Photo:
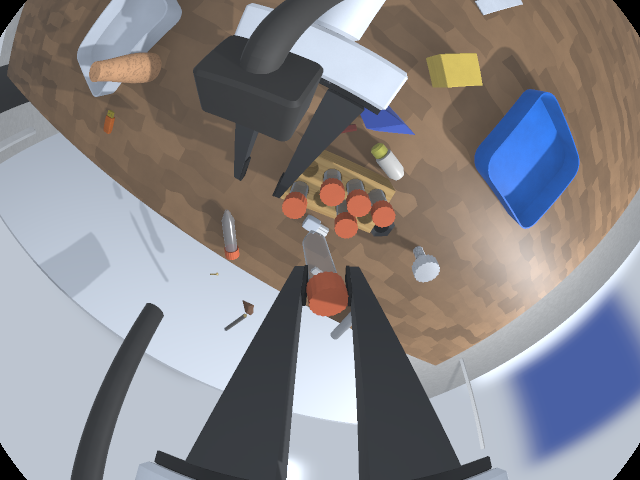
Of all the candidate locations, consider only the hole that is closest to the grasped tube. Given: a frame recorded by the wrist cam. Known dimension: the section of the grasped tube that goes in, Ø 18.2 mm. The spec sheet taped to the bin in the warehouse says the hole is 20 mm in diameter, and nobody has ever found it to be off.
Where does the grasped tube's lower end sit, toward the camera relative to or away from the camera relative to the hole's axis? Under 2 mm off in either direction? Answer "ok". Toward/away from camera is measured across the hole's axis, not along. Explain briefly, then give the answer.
Tip at x=311, y=232, hole at x=322, y=198
Gap along the axis ≈ 75.6 mm
Pushed straight in, it lands at x=317, y=194
Its miss has a component of 3.6 px toward the camera
Scale that way ≈ 0.82 px/mm
Offset = 3.6 / 0.82 = 4.4 mm
Final answer: toward
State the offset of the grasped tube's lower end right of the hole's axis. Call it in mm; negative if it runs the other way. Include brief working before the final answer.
Tip at x=311, y=232, hole at x=322, y=198
Gap along the axis ≈ 75.6 mm
Pushed straight in, it lands at x=317, y=194
Its miss has a component of 5.8 px left
Scale that way ≈ 0.91 px/mm
Offset = 5.8 / 0.91 = 6.4 mm
Final answer: -6.4
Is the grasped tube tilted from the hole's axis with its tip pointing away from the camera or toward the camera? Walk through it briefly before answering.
Tip at x=311, y=232
50 mm back along its center line: x=321, y=269
If it were straight, that would be at x=306, y=275
The difference has a component of 5.5 px toward the camera
At about 1.11 px/mm, that's 5.5 / 1.11 = 5.0 mm
Its tail end leans asin(5.0 / 50) = 6° that way, so its tip points away from the camera
Final answer: away
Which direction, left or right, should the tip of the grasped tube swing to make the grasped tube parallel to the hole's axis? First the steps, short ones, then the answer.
Tip at x=311, y=232
50 mm back along its center line: x=321, y=269
If it were straight, that would be at x=306, y=275
The difference has a component of 14.3 px right
At about 1.54 px/mm, that's 14.3 / 1.54 = 9.3 mm
Its tail end leans asin(9.3 / 50) = 11° that way, so its tip points left
Final answer: right
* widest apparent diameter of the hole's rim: 18 px
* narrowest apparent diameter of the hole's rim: 16 px
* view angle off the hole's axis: 25°
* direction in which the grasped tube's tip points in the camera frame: [-0.15, -0.51, 0.85]
